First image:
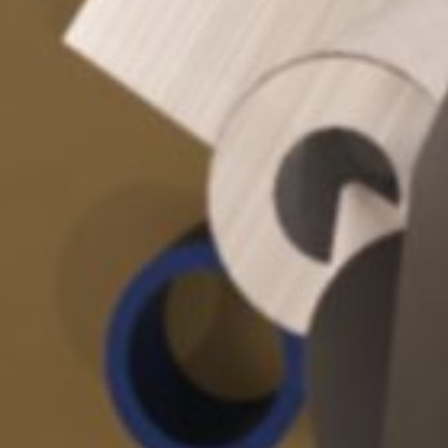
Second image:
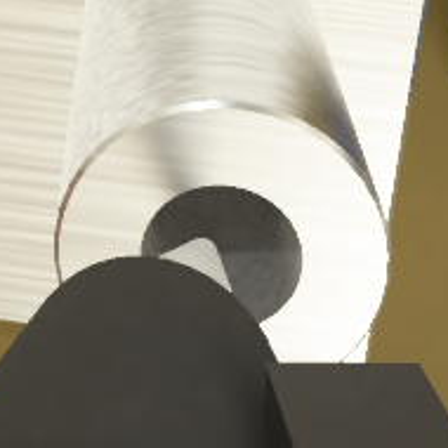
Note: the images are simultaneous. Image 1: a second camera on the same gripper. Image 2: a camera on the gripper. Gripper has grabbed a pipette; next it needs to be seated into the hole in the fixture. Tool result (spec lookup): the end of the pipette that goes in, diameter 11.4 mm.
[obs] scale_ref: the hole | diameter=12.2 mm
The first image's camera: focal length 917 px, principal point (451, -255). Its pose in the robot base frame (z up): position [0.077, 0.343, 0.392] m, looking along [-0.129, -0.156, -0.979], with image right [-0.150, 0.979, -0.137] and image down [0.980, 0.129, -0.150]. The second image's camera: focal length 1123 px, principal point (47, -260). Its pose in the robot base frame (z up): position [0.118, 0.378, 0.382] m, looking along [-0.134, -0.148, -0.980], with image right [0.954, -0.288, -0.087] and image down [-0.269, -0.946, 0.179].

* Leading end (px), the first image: (354, 196)

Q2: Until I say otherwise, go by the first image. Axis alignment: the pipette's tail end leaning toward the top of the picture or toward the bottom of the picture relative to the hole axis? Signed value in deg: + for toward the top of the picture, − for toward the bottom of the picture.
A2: -1
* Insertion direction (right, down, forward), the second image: [0.09, -0.18, 0.98]
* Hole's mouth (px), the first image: (336, 195)

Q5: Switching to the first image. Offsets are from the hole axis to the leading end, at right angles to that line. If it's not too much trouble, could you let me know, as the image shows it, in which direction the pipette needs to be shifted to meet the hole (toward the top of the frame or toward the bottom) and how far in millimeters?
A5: Toward the bottom of the frame, 0.6 mm
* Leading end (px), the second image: (202, 254)
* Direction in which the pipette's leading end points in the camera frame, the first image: [-0.24, 0.14, 0.96]
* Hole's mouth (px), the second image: (221, 258)
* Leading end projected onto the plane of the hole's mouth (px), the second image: (201, 237)

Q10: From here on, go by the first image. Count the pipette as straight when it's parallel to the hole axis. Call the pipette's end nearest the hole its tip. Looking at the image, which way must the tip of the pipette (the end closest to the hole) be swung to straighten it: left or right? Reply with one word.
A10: right

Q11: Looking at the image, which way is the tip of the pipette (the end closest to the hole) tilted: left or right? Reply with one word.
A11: left
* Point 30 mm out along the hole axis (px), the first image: (206, 360)
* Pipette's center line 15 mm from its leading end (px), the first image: (382, 263)
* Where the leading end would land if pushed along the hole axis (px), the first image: (359, 188)
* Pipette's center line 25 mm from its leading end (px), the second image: (154, 384)
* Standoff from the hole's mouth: 2.0 mm

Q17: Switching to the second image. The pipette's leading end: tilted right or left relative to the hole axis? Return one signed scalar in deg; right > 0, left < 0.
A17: 7

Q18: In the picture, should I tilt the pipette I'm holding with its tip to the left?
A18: Yes

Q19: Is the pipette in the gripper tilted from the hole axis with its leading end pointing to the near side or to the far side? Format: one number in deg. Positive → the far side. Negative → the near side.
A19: 21

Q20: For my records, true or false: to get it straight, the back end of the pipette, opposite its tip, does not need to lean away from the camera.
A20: False
